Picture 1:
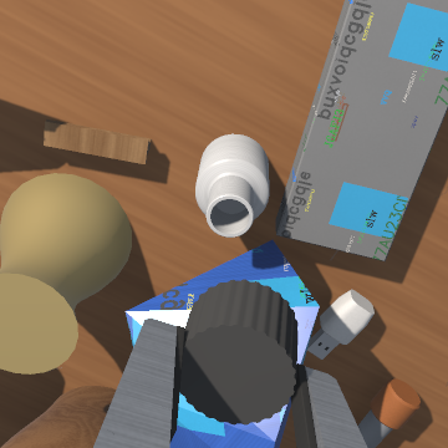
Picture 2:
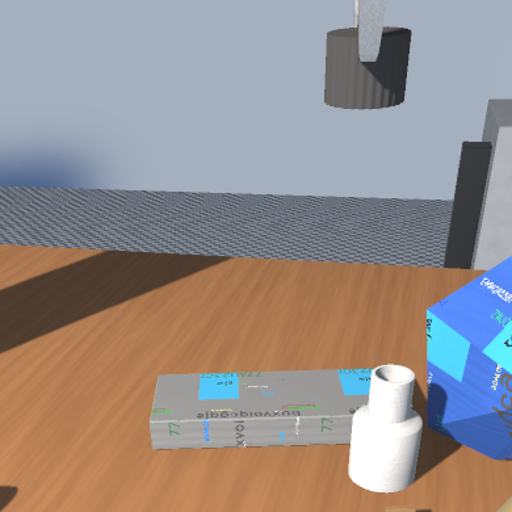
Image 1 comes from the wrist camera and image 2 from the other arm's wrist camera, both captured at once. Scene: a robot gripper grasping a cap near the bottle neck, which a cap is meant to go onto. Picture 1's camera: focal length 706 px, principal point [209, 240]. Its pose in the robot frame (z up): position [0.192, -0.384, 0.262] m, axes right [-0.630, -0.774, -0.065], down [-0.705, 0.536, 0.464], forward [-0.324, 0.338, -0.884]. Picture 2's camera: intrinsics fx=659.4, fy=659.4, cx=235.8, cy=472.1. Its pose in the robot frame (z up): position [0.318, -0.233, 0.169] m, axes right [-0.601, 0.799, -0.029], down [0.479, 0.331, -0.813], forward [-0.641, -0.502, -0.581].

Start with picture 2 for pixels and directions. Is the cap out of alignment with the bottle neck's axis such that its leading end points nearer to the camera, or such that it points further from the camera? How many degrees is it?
Further, 4°
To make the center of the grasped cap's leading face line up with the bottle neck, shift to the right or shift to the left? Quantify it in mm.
Right, 17 mm
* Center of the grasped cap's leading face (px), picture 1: [242, 327]
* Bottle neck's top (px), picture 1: [229, 216]
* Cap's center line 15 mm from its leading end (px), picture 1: [235, 372]
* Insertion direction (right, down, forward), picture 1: [0.06, -0.46, 0.88]
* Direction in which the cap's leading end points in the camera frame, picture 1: [0.13, -0.43, 0.89]
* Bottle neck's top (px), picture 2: [393, 373]
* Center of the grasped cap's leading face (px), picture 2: [363, 100]
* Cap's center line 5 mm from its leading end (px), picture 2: [365, 80]
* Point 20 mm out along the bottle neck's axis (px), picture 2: [399, 319]
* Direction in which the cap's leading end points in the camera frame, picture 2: [0.04, 0.77, 0.64]
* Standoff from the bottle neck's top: 84 mm
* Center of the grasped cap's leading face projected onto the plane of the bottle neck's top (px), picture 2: [343, 372]
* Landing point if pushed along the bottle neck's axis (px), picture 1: [249, 169]
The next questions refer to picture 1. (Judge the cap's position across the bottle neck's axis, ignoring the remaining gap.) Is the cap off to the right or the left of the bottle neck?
It's off to the right.
